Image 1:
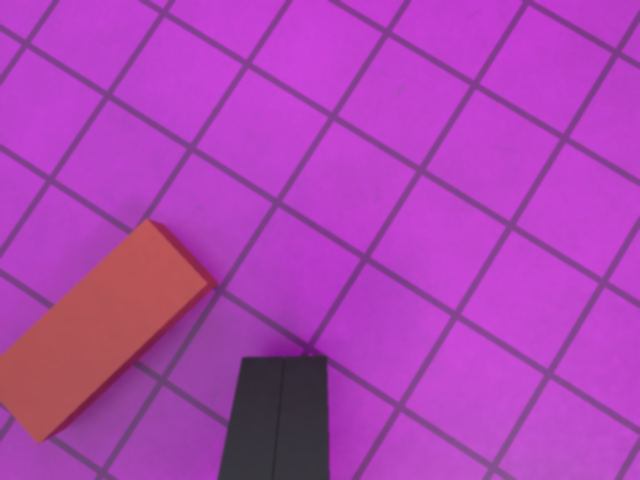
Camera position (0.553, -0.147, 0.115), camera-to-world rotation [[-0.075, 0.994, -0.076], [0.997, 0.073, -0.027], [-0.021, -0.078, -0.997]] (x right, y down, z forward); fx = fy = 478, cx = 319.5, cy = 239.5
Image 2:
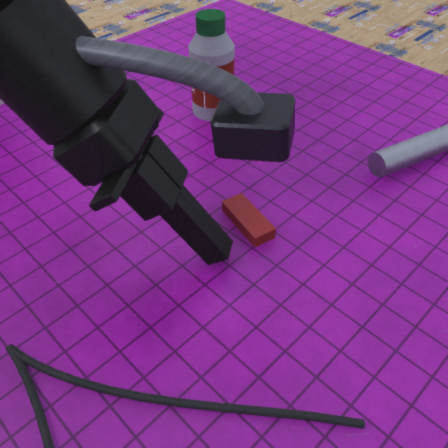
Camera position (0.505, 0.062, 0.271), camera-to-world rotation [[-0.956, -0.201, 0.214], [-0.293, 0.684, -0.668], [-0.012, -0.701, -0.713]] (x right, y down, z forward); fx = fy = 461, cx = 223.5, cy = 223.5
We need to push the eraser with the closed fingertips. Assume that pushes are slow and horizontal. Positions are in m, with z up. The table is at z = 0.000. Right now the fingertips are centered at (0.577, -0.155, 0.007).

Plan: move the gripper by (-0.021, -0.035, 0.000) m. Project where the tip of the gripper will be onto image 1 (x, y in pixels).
(144, 276)

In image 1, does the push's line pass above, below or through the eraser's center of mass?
Above it

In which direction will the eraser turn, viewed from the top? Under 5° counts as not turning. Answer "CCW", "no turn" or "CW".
CCW
